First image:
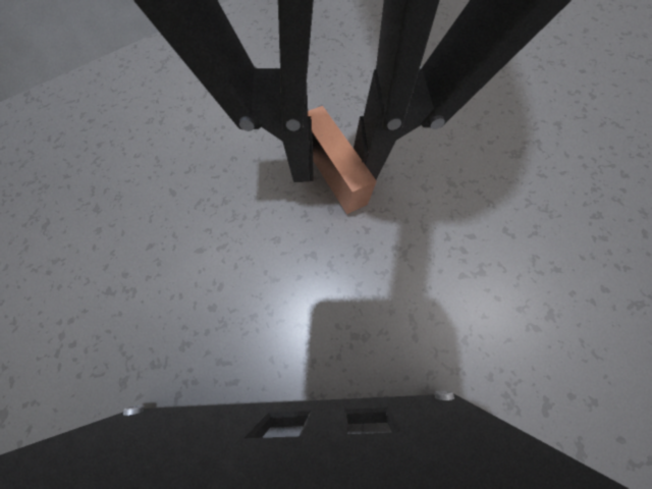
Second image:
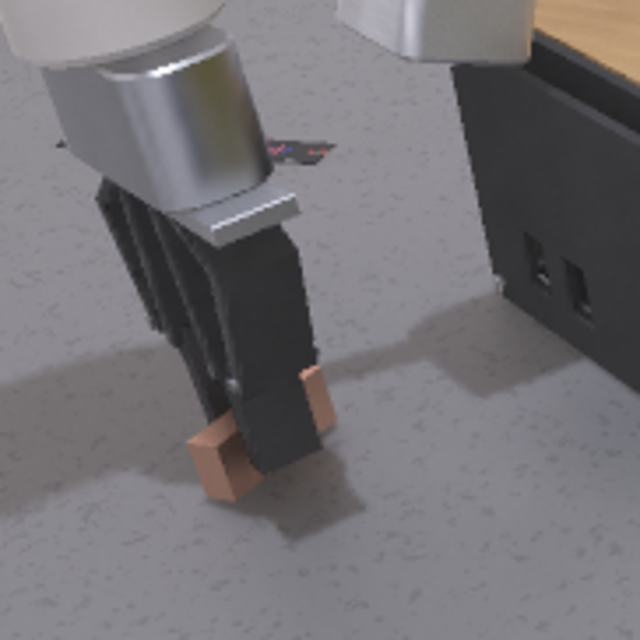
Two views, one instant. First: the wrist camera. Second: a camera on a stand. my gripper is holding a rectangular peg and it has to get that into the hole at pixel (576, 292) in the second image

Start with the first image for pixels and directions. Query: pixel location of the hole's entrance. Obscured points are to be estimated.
[282, 422]
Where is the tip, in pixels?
[360, 198]
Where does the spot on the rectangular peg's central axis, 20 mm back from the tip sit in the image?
[338, 166]
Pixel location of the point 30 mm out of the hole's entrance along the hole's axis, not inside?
[282, 314]
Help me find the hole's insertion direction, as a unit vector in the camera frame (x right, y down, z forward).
[0.06, 0.94, -0.35]
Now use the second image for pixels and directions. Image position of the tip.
[314, 391]
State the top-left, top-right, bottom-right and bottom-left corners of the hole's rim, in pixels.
[561, 258], [582, 272], [591, 326], [571, 311]
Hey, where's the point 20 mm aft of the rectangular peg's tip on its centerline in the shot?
[272, 424]
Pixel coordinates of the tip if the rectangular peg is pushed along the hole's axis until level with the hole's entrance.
[532, 294]
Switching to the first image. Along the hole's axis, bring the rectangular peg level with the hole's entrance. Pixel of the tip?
[385, 404]
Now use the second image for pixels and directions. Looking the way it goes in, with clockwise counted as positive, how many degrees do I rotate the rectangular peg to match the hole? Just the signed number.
+7
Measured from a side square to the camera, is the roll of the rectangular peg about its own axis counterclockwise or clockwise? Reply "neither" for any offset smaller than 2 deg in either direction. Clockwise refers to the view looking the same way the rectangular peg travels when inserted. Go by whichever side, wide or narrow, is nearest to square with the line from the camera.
clockwise
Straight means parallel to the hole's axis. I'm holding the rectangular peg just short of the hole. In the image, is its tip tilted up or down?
Up
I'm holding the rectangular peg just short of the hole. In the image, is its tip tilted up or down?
Up
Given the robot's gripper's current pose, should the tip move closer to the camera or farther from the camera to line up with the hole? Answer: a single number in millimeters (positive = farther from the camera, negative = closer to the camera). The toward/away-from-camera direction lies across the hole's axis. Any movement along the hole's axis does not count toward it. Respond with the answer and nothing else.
-34.3
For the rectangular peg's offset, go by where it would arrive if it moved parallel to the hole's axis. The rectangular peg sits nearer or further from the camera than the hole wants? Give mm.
Further, 34.3 mm.
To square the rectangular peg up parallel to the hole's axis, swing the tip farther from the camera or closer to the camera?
closer
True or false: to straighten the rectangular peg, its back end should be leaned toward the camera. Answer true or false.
false
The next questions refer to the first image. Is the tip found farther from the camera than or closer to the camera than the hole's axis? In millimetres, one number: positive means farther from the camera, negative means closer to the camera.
12.8
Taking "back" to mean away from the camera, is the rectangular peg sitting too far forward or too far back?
too far back
